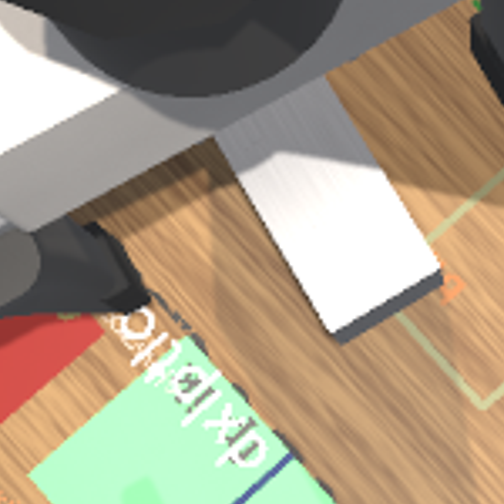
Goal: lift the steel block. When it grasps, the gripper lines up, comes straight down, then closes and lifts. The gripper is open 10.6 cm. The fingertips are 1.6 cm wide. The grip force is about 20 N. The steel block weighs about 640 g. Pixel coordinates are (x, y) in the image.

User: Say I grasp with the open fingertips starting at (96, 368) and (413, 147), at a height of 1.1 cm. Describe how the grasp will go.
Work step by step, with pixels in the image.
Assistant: Way in: clear.
The fingers overlap it by 2.1 cm from their tips.
Width at the pads: 3.3 cm
Once gripped, the pads press on it head-on.
Weight: about 640 g
Center of mass: (317, 188), 0.5 cm horizontally from the middle of where it's gripped
The pads can hold that.
Answer: It's held firmly, and lifts cleanly.
